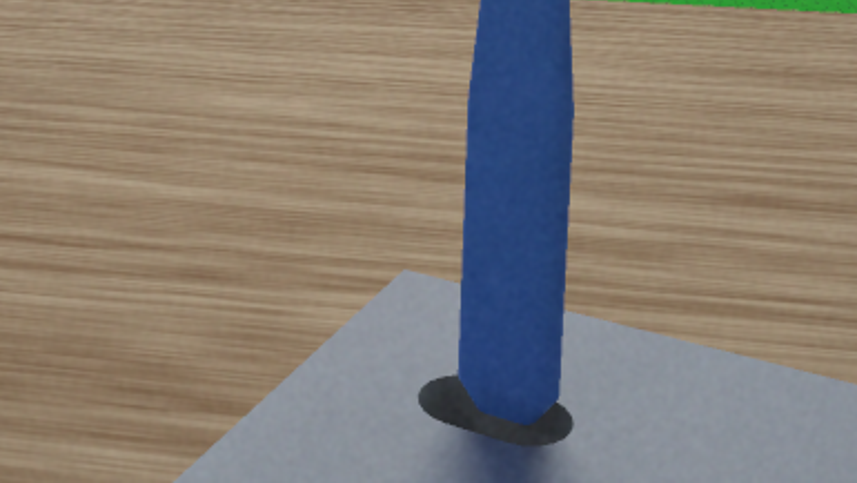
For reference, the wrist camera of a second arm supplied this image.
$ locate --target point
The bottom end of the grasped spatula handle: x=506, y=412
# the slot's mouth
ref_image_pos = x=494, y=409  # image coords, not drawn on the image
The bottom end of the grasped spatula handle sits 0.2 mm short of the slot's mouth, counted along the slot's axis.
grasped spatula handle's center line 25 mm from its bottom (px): x=514, y=234
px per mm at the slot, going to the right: 7.7
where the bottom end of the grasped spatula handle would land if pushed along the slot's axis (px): x=506, y=413
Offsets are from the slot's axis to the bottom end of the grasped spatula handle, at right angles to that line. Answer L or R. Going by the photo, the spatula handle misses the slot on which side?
R
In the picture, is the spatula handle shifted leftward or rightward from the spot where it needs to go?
It's shifted rightward.
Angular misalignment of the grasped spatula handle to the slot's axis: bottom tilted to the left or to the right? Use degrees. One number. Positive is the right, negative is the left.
0
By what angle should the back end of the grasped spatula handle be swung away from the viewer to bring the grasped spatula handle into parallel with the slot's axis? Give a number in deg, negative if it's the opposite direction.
0
